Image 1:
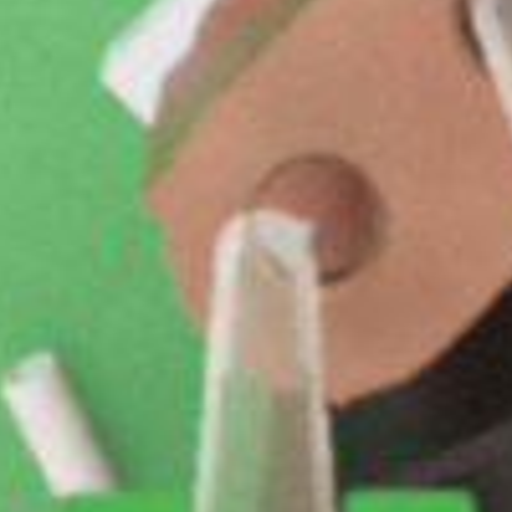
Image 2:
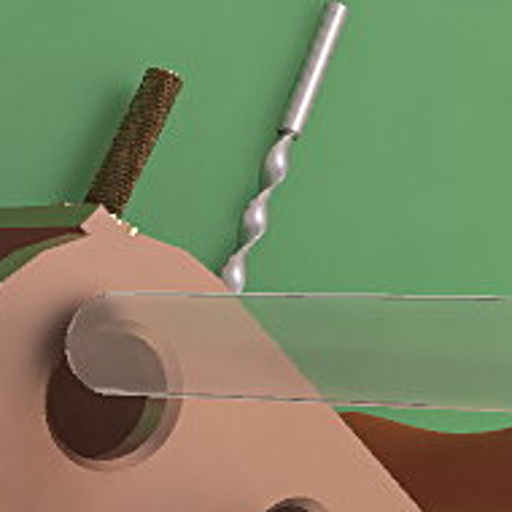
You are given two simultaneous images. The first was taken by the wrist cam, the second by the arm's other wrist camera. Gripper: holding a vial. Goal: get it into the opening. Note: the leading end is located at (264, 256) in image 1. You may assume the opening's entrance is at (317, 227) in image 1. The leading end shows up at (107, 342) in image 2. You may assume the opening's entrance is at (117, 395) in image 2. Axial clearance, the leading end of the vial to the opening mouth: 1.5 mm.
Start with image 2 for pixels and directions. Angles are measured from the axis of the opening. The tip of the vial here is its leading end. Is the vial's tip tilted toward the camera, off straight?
Yes.

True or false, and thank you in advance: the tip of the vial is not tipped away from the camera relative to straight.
True

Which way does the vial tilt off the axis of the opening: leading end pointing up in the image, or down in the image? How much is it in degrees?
0°

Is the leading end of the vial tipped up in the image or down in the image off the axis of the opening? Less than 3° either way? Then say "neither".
neither
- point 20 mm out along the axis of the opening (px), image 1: (323, 316)
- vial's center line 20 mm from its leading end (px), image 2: (283, 347)

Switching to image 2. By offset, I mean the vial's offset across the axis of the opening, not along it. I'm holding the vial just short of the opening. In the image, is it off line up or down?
up

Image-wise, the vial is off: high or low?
High
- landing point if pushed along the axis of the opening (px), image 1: (265, 250)
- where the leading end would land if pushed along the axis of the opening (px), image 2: (95, 342)

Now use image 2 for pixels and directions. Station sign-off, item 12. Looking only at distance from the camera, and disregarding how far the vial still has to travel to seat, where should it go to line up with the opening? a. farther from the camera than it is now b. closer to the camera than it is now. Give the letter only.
a

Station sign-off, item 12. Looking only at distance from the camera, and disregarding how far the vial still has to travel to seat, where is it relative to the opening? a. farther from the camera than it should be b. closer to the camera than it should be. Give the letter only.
b

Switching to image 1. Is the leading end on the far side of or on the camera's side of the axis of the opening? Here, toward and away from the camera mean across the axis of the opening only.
far side
